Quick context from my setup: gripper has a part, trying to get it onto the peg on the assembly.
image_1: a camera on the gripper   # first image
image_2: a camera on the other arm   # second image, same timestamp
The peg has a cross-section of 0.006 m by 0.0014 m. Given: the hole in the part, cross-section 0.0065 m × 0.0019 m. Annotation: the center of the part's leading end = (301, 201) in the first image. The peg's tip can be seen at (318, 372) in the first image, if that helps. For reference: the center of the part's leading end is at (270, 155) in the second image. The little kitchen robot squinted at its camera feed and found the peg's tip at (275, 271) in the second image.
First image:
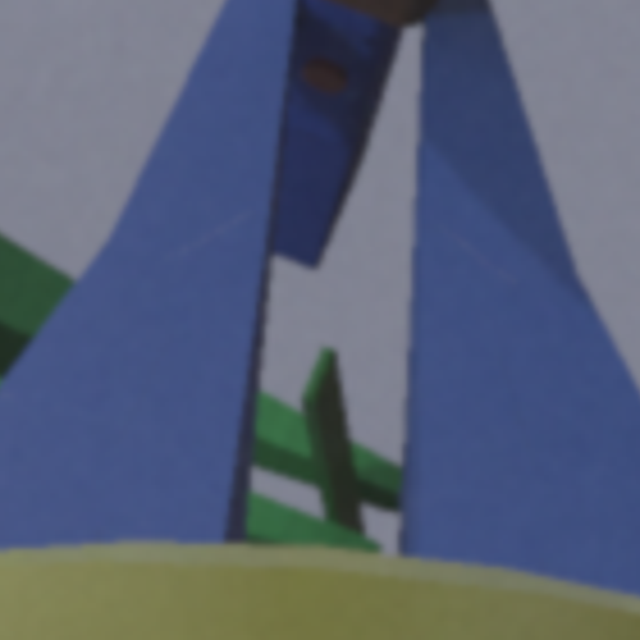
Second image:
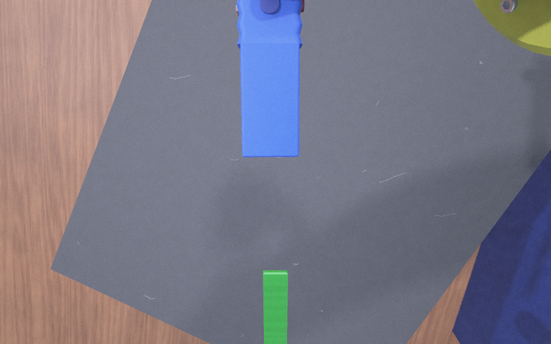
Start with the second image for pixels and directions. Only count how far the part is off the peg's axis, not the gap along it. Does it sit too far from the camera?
Yes.
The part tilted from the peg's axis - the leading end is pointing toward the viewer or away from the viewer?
Toward
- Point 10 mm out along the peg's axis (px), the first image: (309, 321)
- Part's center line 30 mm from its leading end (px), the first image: (354, 9)
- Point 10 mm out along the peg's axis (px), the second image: (275, 235)
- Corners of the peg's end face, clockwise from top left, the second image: (263, 269), (287, 269), (287, 273), (263, 273)
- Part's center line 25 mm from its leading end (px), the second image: (269, 32)
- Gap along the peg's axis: 29.5 mm
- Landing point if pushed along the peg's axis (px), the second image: (271, 269)
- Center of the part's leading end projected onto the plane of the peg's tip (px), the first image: (328, 365)
